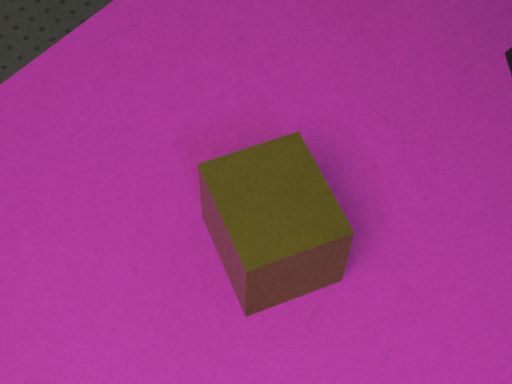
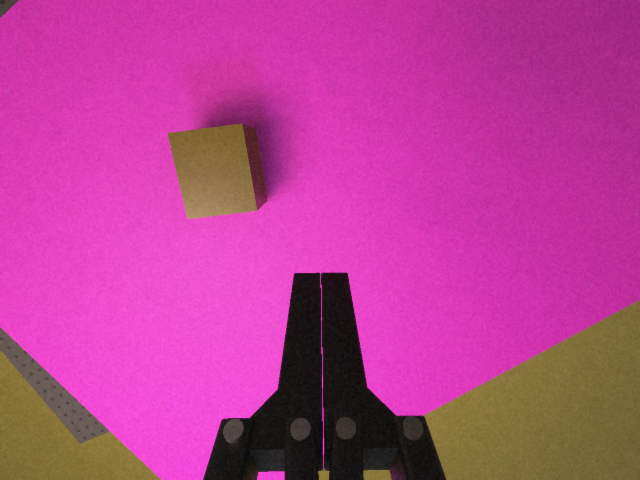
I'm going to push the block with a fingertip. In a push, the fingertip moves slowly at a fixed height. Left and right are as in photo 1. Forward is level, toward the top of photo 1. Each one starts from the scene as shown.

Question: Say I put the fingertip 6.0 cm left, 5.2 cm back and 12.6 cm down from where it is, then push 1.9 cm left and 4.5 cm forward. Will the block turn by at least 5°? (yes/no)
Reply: yes

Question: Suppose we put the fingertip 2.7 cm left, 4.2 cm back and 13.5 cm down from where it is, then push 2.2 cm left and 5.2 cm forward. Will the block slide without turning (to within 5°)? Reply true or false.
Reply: false

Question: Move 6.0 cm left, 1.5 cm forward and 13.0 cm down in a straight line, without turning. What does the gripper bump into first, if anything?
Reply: The block

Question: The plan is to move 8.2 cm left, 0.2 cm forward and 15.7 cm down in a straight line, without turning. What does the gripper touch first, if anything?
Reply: The block

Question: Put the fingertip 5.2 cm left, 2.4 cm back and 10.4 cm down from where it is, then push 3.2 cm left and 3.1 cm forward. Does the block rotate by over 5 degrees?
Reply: Yes
